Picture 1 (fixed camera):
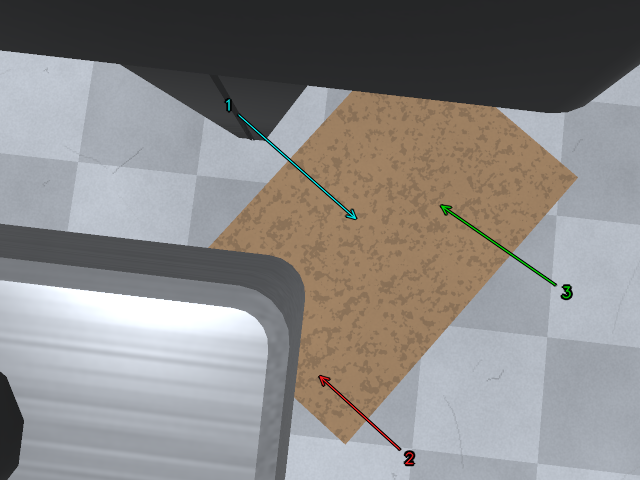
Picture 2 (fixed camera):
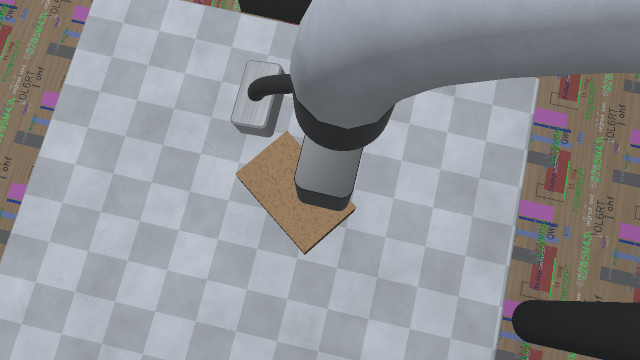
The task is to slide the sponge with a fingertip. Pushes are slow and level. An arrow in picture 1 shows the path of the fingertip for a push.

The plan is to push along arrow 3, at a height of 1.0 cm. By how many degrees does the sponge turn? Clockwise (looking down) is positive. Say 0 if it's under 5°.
-22
